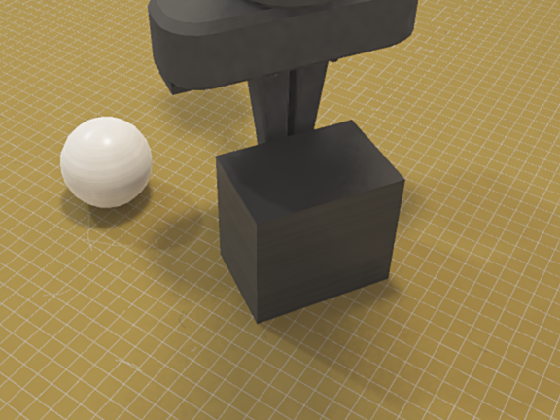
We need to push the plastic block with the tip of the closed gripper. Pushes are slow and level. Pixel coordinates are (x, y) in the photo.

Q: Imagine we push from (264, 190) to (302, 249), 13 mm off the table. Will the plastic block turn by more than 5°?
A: No
